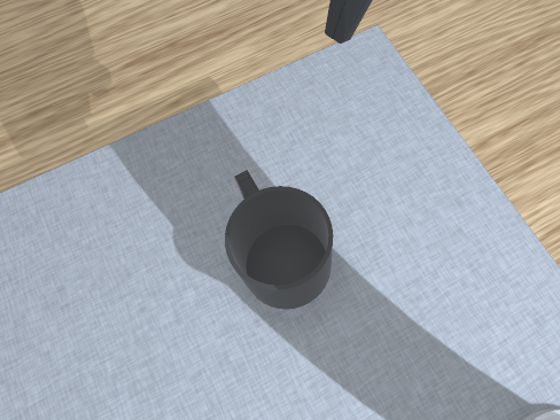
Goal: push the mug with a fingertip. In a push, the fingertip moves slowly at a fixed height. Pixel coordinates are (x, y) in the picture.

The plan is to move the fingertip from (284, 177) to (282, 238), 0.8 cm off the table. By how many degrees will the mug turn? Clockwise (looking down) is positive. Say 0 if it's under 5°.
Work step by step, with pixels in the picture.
In the picture, it goes mostly down.
The center of mass is at (280, 248). Projected to the push's height, it's at (283, 257).
The push's line passes through the center of mass.
Pushing down, through the center of mass, slides it with almost no turn.
Answer: 0
